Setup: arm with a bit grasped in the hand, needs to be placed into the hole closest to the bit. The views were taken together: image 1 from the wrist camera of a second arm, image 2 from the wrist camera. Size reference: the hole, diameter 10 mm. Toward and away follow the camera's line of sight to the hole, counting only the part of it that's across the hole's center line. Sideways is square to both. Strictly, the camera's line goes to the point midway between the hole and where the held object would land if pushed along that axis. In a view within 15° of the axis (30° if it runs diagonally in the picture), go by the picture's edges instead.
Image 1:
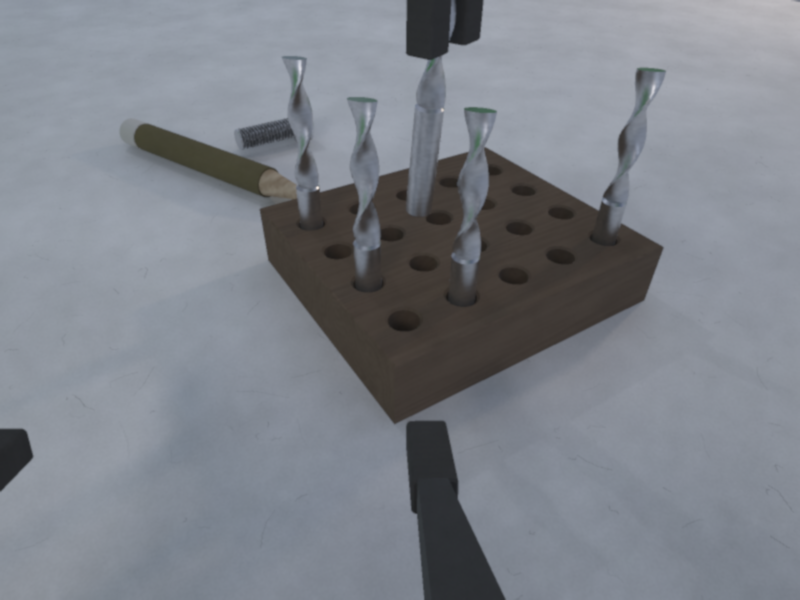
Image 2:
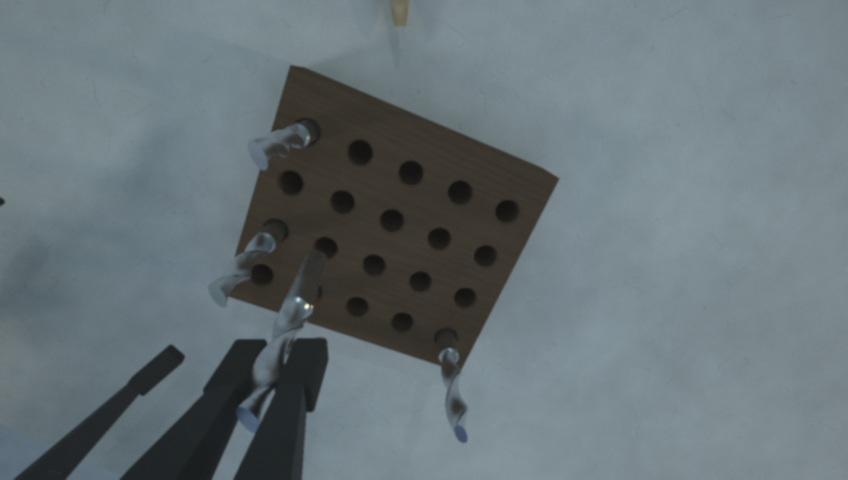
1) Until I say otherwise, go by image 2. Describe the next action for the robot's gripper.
Swing the bit's rear end 4° toward the viewer, pivoting on its leading end. Move the bit 1 mm to the right and 3 mm away from the viewer. Then guide it straight in.
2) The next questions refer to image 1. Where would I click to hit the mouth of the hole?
(423, 261)
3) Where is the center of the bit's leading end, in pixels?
(418, 211)
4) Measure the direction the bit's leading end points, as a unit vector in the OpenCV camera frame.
[-0.07, 0.75, 0.66]
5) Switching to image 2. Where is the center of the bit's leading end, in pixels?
(316, 258)
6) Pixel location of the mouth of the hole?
(325, 248)
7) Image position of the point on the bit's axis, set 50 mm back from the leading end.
(283, 338)
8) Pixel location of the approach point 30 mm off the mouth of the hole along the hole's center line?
(311, 278)
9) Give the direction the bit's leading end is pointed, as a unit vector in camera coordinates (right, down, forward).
[-0.03, -0.41, 0.91]
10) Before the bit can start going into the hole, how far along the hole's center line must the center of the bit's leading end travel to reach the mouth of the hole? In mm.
19 mm
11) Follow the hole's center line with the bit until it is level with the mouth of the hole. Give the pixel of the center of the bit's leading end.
(325, 242)
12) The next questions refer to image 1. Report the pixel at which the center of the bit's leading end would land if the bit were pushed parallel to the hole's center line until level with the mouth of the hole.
(416, 258)
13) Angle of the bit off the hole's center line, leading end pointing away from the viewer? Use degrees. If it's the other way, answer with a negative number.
+3
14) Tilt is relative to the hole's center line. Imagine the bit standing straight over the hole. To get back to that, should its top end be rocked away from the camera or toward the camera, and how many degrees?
Away from the camera, 3 degrees.
